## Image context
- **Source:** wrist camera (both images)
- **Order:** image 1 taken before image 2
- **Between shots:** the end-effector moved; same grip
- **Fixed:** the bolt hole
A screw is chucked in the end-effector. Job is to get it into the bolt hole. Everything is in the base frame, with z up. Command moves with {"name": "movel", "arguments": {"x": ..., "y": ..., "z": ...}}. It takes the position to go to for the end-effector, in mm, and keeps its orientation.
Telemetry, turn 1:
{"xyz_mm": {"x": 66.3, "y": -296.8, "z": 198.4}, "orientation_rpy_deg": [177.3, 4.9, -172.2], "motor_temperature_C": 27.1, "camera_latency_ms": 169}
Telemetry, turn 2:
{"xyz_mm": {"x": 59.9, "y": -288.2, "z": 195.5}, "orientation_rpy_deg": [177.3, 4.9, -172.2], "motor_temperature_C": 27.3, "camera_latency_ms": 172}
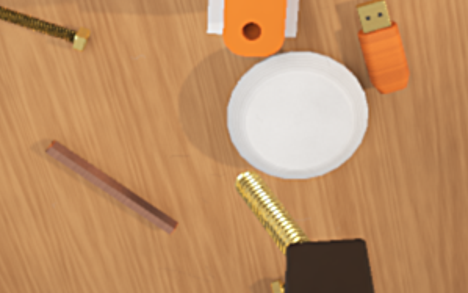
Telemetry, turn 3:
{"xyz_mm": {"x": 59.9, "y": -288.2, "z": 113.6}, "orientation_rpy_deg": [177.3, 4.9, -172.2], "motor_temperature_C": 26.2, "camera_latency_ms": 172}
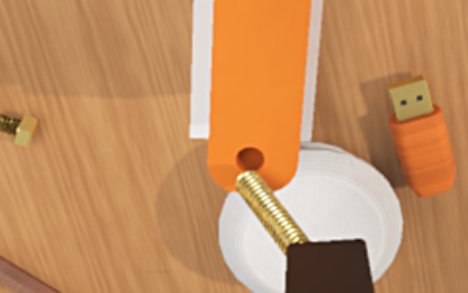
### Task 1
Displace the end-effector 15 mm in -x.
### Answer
{"name": "movel", "arguments": {"x": 44.9, "y": -288.2, "z": 113.6}}

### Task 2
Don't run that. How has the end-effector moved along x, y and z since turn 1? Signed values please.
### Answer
{"x": -6.4, "y": 8.6, "z": -84.8}

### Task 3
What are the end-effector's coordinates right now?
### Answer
{"x": 59.9, "y": -288.2, "z": 113.6}
